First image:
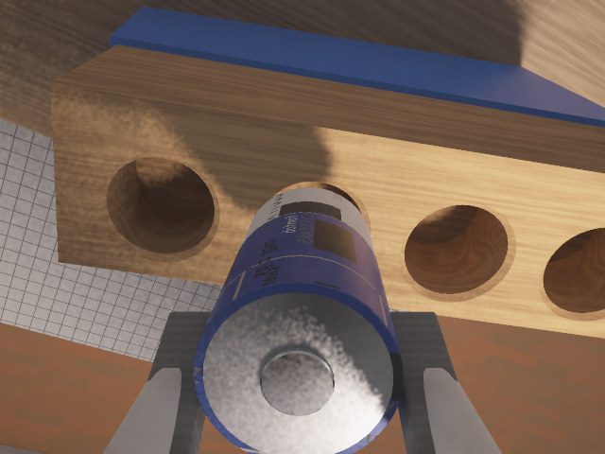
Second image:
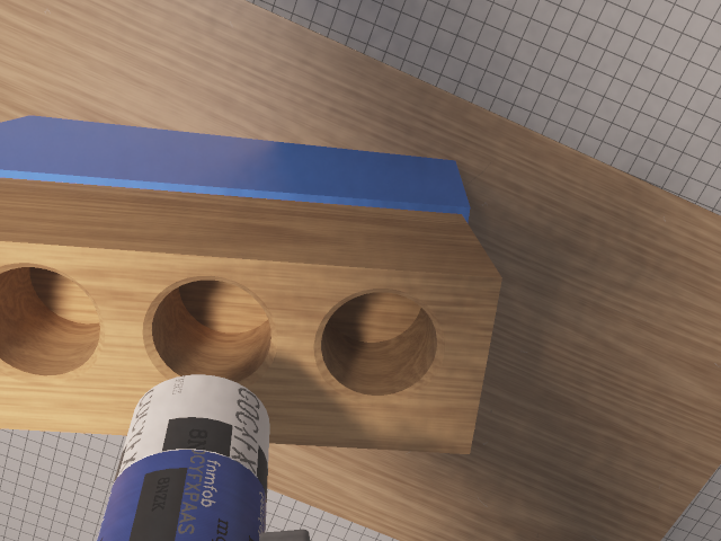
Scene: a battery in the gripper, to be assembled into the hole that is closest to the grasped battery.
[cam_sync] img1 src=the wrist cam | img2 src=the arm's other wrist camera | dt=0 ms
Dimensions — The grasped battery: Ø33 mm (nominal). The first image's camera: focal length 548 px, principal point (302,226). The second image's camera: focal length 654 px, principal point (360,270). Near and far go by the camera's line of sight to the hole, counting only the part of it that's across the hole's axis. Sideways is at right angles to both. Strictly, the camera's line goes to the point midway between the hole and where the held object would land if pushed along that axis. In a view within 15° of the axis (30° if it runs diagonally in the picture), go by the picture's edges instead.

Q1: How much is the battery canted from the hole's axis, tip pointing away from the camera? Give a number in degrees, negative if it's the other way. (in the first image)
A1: +10

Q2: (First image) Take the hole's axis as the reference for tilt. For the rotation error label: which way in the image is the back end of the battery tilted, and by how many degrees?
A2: Left, 2°

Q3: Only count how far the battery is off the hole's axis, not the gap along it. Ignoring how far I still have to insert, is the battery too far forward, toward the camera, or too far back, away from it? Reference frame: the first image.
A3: It's too far forward.

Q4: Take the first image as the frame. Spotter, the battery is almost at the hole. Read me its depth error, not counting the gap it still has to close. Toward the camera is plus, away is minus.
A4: +10.2 mm

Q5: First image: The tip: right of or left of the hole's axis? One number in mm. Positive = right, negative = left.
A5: -0.9
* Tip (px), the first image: (308,248)
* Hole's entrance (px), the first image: (311,232)
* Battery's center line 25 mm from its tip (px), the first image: (305,286)
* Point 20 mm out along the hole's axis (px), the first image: (312,266)
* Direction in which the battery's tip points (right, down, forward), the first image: [0.04, -0.30, 0.95]
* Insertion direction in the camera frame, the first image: [0.00, -0.47, 0.89]
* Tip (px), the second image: (202,425)
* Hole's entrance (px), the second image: (210,337)
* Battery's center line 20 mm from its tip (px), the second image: (191,490)
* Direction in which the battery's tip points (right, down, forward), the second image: [-0.09, -0.52, 0.85]
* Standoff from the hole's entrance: 27.3 mm
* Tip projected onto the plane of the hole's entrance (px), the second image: (220,369)
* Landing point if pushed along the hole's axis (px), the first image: (307,203)

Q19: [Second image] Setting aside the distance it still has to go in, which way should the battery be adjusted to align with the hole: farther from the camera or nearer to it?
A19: Nearer

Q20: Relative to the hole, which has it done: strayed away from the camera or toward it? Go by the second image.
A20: away
